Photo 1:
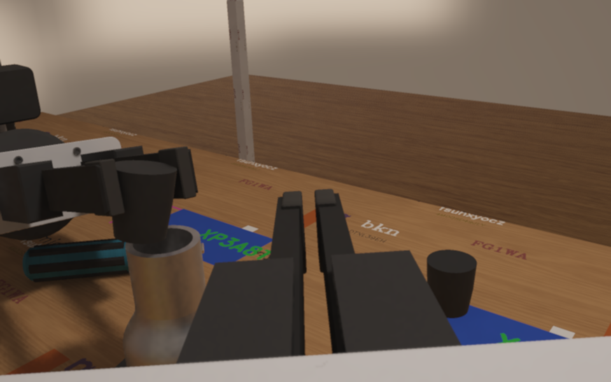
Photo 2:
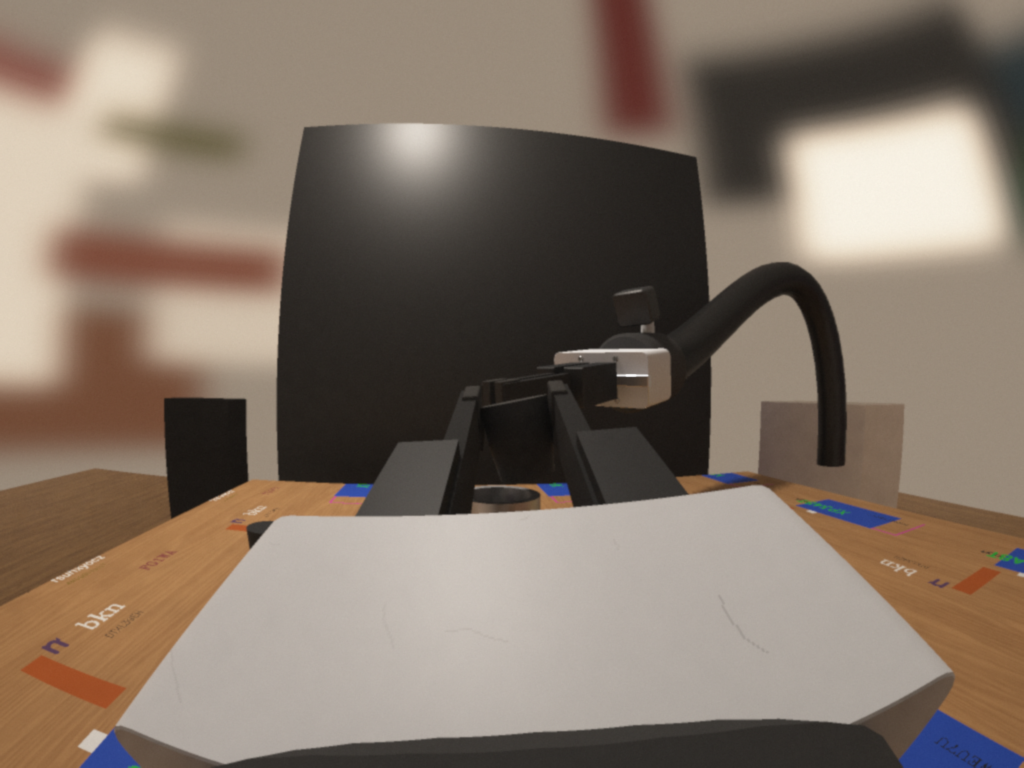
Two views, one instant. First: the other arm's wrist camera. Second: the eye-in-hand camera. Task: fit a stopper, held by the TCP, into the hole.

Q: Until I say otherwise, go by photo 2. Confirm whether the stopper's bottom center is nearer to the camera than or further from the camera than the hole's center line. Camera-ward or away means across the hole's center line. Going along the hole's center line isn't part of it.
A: Further
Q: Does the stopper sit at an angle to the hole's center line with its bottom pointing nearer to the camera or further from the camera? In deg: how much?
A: 0°
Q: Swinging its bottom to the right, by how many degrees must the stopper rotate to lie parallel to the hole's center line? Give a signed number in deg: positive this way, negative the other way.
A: -12
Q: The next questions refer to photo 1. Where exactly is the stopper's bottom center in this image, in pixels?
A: (140, 235)
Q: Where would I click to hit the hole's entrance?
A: (163, 240)
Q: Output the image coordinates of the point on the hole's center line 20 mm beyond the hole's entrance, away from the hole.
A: (157, 201)
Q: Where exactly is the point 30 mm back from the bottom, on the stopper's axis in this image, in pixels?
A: (143, 171)
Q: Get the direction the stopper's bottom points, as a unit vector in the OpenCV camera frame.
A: [-0.12, 0.97, 0.23]
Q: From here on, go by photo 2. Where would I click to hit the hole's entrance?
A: (498, 494)
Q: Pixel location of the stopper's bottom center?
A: (527, 475)
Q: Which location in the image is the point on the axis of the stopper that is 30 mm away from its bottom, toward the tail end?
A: (513, 405)
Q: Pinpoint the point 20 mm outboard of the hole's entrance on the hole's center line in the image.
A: (499, 447)
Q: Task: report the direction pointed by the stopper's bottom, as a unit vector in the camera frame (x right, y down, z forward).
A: [0.19, 0.98, -0.01]
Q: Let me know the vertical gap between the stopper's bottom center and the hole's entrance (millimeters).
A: 8 mm
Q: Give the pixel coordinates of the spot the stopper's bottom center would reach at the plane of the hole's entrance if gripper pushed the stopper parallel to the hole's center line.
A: (527, 493)
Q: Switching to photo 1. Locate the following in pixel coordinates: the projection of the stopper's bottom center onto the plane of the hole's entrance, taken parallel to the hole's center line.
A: (142, 250)
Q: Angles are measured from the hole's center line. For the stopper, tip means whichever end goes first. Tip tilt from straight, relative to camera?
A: 5° toward the camera.
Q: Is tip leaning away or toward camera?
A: toward
